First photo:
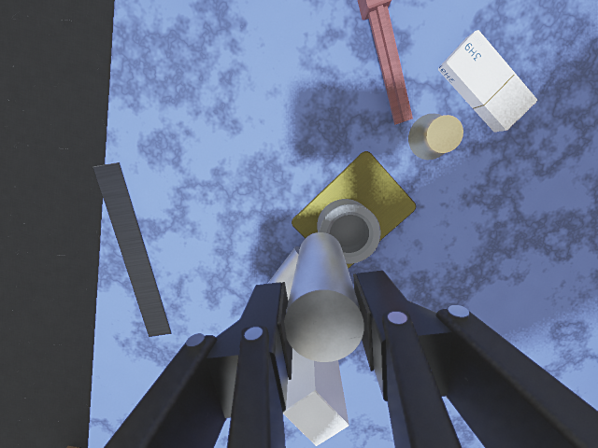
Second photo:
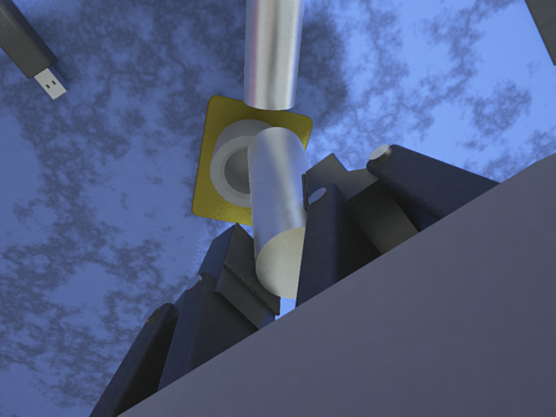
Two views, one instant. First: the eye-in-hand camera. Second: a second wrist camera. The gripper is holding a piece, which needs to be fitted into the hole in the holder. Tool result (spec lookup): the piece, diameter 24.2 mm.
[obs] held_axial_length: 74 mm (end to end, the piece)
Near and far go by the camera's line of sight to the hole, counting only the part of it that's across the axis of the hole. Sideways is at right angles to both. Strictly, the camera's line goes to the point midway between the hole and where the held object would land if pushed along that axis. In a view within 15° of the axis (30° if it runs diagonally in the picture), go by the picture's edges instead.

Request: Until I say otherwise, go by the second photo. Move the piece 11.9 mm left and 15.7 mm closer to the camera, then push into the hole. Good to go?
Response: Not yet. That move goes the wrong way. Swing the piece's rear end 3 degrees left, pivoting on its tip. Shift the piece 11.9 mm left and 15.7 mm farther from the camera. Then slide it straight in.
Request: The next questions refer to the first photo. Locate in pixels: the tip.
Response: [320, 253]
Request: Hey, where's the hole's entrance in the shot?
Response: [349, 234]
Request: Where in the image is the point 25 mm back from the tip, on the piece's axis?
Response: [321, 268]
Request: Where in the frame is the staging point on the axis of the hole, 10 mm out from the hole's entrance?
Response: [352, 239]
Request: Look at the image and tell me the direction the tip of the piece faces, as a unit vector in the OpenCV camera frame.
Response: [0.05, -0.20, 0.98]
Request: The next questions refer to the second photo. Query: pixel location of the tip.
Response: [275, 154]
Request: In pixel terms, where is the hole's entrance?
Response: [249, 174]
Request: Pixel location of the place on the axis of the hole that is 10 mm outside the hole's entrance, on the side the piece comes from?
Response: [249, 183]
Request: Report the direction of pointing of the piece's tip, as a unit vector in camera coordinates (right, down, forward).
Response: [-0.10, -0.52, 0.85]
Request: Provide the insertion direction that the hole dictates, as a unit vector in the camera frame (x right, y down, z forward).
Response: [-0.05, -0.52, 0.85]
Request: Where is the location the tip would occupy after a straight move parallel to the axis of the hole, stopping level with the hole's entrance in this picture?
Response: [274, 142]
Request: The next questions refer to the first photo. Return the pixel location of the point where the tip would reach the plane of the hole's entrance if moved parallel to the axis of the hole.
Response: [319, 245]
